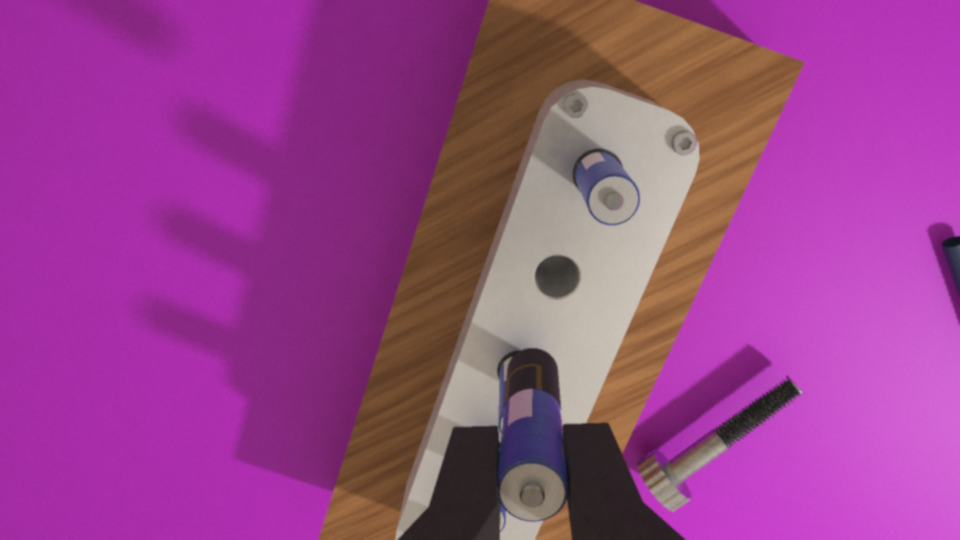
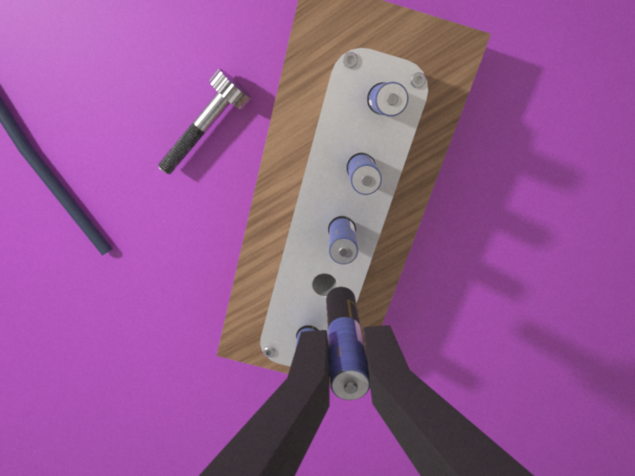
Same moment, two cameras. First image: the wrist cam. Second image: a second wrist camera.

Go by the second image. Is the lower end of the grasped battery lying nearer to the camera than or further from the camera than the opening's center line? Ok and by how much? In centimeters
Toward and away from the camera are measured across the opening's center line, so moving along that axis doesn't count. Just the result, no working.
Nearer, 0.96 cm
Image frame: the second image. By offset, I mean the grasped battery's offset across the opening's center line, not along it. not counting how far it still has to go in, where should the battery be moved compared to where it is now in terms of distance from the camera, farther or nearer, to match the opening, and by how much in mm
farther, 9.6 mm
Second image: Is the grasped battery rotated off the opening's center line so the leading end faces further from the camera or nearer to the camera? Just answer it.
Nearer
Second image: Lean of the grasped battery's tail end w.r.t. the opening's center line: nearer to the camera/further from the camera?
Further
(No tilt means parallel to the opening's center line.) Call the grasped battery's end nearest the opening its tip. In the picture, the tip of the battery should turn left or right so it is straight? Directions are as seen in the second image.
right
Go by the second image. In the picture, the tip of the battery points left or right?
left
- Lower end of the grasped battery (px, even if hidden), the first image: (532, 370)
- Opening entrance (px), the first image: (557, 277)
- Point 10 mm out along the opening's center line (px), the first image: (560, 292)
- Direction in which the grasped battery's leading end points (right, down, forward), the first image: [0.07, -0.27, 0.96]
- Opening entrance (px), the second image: (324, 285)
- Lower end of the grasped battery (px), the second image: (340, 299)
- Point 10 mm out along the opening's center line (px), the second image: (324, 295)
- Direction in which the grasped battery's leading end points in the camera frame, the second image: [-0.01, -0.38, 0.93]
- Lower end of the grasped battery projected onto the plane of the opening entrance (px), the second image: (339, 265)
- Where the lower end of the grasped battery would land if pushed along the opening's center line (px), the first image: (528, 312)
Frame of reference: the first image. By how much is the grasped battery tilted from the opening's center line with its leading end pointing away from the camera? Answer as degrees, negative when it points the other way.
4
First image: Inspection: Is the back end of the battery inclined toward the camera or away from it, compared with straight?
The back end is inclined 4° toward the camera.
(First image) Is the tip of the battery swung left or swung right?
It's swung right.
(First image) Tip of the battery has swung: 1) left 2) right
2
